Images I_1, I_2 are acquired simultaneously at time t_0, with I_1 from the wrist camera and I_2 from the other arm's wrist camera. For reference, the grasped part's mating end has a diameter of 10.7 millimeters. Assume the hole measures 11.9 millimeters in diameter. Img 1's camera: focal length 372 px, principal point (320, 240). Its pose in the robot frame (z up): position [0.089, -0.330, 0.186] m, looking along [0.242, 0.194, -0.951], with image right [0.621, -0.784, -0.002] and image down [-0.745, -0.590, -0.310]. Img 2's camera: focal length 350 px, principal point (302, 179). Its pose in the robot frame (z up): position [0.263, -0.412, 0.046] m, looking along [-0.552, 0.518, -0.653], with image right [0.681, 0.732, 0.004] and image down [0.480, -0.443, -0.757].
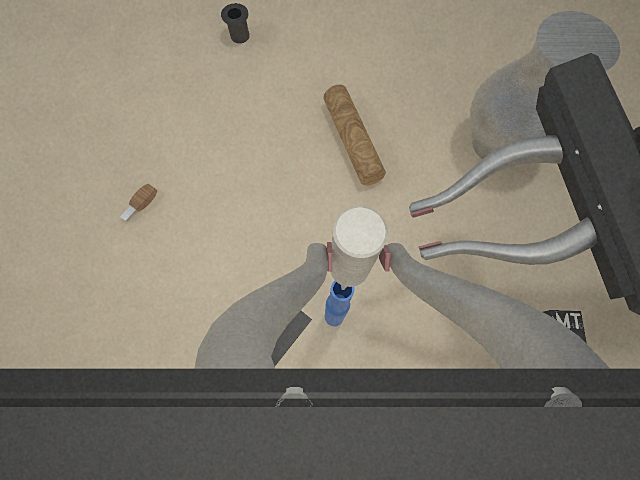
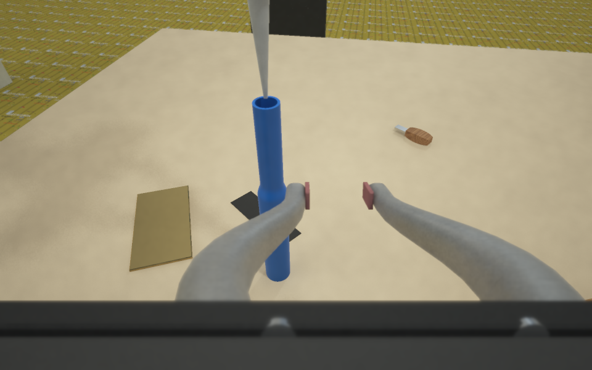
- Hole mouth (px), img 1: (342, 289)
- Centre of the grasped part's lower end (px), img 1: (343, 288)
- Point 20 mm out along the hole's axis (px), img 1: (344, 282)
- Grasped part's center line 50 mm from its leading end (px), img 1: (348, 269)
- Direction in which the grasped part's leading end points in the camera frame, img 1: [0.00, 0.31, 0.95]
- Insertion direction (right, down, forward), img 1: [0.00, 0.31, 0.95]
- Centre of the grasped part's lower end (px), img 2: (265, 97)
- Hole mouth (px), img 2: (266, 102)
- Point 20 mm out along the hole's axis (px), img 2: (263, 64)
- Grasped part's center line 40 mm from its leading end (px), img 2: (259, 14)
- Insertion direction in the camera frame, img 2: [0.00, 0.76, 0.65]
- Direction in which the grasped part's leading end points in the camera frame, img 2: [0.00, 0.76, 0.65]
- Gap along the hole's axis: 2.7 mm
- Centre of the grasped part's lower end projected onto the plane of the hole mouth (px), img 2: (266, 102)
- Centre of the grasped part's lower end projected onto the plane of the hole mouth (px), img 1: (342, 289)
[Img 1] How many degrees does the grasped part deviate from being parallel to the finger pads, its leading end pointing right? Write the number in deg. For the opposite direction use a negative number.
0
